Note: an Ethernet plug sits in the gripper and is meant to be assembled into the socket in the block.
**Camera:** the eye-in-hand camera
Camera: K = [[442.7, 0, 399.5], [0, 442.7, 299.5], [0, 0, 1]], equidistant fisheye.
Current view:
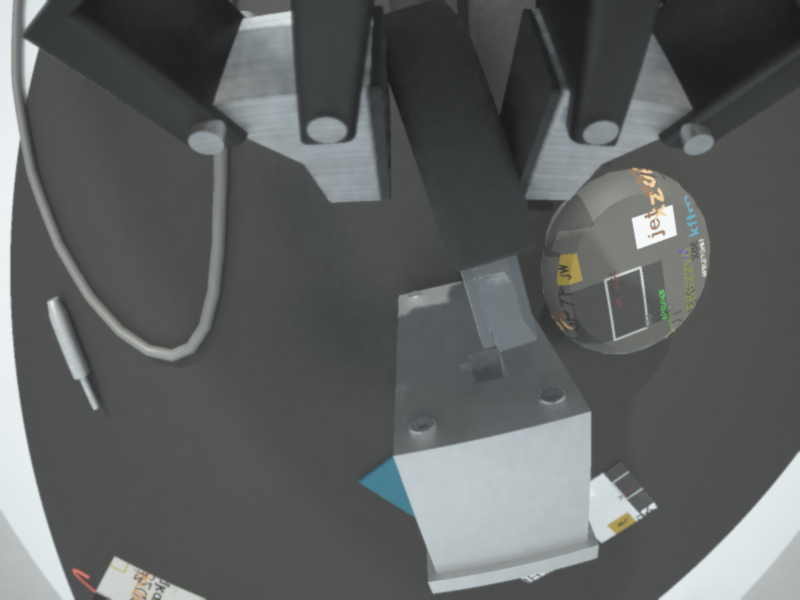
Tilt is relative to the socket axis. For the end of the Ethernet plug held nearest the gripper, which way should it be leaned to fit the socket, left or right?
right
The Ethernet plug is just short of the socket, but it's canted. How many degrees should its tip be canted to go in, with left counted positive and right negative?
+5.2°
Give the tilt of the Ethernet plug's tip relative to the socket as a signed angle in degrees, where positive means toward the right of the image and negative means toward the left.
+5.2°
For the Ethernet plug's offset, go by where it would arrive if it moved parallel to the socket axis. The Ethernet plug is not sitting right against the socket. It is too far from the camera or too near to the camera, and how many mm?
Too near to the camera, by 11.8 mm.
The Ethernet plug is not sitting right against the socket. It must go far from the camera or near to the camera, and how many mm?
Far from the camera, by 11.8 mm.
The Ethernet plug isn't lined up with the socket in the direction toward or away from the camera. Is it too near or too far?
Too near
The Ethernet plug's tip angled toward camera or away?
toward
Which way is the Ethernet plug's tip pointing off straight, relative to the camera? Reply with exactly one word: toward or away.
toward
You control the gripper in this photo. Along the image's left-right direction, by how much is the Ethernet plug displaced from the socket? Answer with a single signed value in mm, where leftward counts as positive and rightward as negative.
-5.6 mm
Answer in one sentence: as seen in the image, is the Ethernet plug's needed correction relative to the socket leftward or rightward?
Its needed correction is leftward.
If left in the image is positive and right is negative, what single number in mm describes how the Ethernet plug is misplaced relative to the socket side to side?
-5.6 mm
